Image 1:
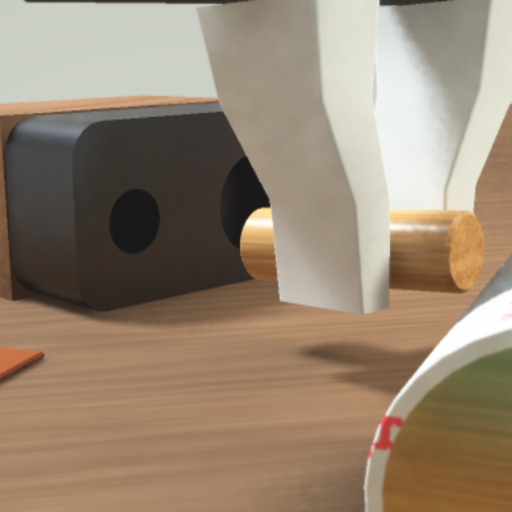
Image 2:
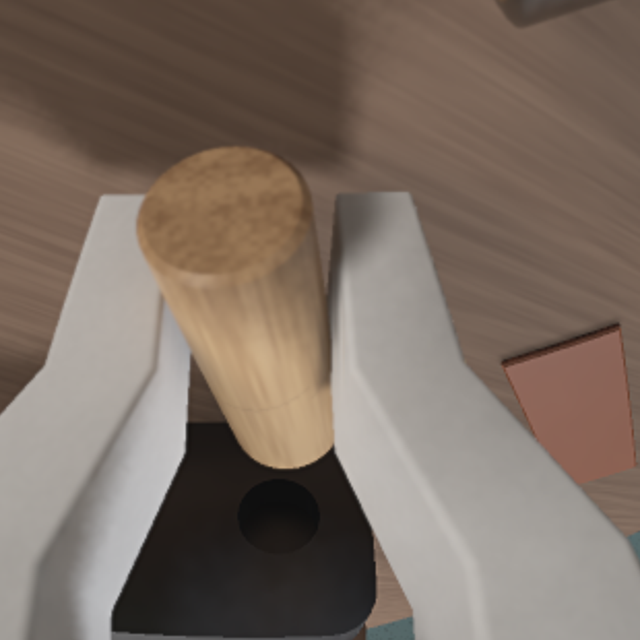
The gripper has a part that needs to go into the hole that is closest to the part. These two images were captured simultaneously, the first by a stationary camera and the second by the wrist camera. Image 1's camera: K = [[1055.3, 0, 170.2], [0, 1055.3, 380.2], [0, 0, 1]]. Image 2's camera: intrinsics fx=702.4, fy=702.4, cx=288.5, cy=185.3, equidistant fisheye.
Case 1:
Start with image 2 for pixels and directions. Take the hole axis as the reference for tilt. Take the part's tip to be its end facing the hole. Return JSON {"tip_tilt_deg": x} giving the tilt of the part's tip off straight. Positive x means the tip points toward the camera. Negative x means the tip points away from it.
{"tip_tilt_deg": -5}
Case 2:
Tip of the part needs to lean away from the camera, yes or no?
No
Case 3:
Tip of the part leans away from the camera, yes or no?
Yes
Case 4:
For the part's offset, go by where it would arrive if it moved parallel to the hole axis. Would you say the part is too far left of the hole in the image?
No
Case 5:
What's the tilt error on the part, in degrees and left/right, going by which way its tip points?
7° right
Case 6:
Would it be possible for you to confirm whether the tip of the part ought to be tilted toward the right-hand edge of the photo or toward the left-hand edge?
It ought to be tilted toward the left-hand edge.
